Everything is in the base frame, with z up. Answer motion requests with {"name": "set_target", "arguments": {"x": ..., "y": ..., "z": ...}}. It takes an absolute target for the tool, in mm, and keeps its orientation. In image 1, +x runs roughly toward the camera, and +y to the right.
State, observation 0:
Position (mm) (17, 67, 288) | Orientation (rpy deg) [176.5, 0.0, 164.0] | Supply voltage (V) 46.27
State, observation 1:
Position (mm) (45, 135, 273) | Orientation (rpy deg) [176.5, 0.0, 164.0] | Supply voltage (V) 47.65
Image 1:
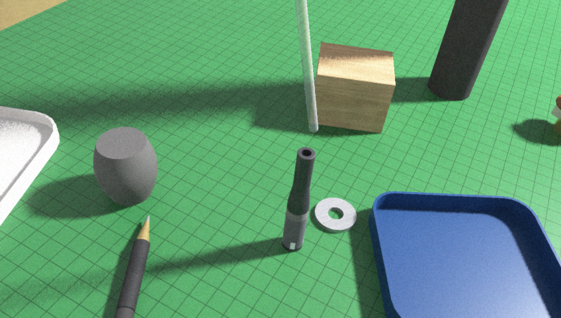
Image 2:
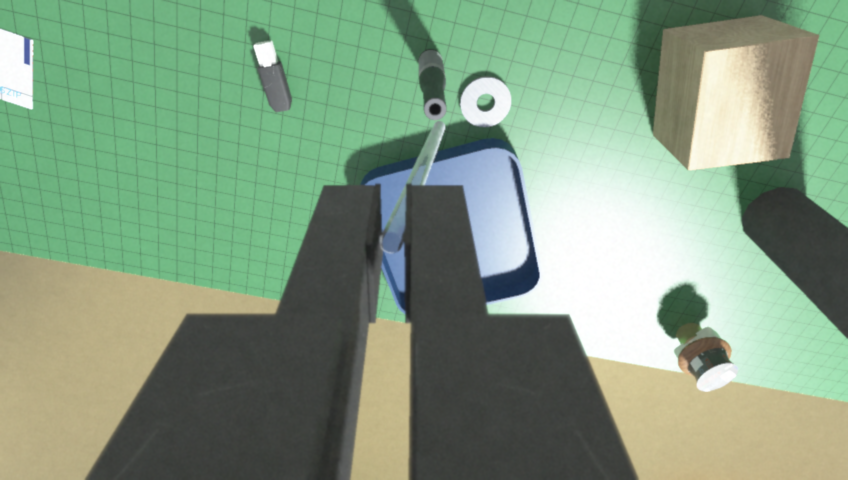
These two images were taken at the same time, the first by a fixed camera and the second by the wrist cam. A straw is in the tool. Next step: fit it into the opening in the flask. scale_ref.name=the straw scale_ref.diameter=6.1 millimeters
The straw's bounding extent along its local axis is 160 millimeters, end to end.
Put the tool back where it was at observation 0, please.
{"name": "set_target", "arguments": {"x": 17, "y": 67, "z": 288}}

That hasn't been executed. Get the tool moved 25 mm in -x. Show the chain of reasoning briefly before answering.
Now at (45, 135, 273)
Move by (-25, 0, 0)
x: 45 - 25 = 20
y: 135 + 0 = 135
z: 273 + 0 = 273
Answer: {"name": "set_target", "arguments": {"x": 20, "y": 135, "z": 273}}
